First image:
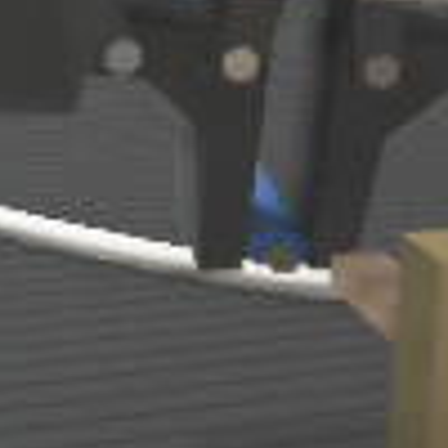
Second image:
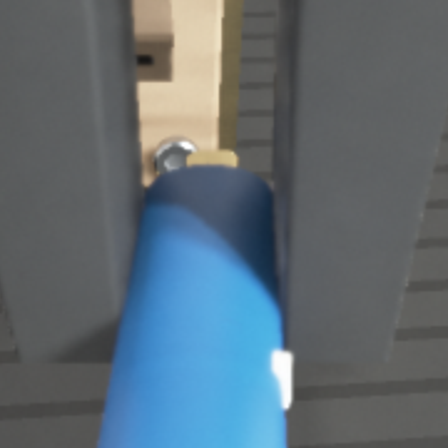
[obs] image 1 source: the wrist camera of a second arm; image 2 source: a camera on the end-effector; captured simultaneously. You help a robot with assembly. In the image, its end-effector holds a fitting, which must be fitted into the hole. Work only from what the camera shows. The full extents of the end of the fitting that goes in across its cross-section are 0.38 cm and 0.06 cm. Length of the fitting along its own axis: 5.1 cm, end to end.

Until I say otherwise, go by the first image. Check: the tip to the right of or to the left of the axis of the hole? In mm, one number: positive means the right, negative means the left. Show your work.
Tip at [286, 272], hole at [355, 267]
Gap along the axis ≈ 9.0 mm
Pushed straight in, it lands at [308, 293]
Its miss has a component of 47.7 px to the left
Scale that way ≈ 7.28 px/mm
Offset = 47.7 / 7.28 = 6.6 mm
=> -6.6
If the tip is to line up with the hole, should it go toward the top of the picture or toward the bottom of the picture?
Up
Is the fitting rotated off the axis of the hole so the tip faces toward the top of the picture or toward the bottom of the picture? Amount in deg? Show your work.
Tip at [286, 272]
20 mm back along its center line: [256, 214]
If it were straight, that would be at [242, 231]
The difference has a component of 15.2 px toward the top of the picture
At about 6.59 px/mm, that's 15.2 / 6.59 = 2.3 mm
Its tail end leans asin(2.3 / 20) = 7° that way, so its tip points toward the bottom of the picture
=> Down, 7°
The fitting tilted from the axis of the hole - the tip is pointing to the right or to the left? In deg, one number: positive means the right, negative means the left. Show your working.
Tip at [286, 272]
20 mm back along its center line: [256, 214]
If it were straight, that would be at [242, 231]
The difference has a component of 14.5 px to the right
At about 6.69 px/mm, that's 14.5 / 6.69 = 2.2 mm
Its tail end leans asin(2.2 / 20) = 6° that way, so its tip points to the left
=> -6
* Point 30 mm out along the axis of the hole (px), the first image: [282, 207]
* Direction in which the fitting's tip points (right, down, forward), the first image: [0.33, 0.32, -0.89]
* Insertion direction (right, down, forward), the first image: [0.43, 0.20, -0.88]
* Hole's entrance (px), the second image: [127, 60]
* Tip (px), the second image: [212, 152]
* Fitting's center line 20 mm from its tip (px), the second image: [202, 293]
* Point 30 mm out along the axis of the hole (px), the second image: [130, 301]
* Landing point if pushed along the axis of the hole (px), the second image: [205, 94]
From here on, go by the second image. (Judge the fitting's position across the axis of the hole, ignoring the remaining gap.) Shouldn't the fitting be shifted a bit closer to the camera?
Yes
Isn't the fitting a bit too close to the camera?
No
